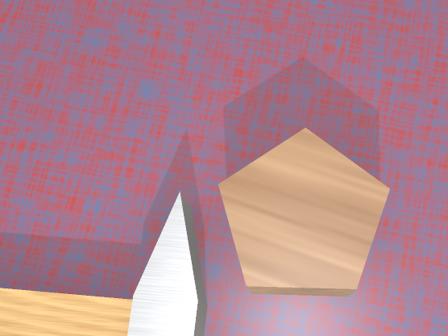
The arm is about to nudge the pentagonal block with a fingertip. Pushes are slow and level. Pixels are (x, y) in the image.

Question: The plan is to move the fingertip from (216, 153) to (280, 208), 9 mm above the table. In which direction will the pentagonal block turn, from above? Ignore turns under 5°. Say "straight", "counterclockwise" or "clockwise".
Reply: straight
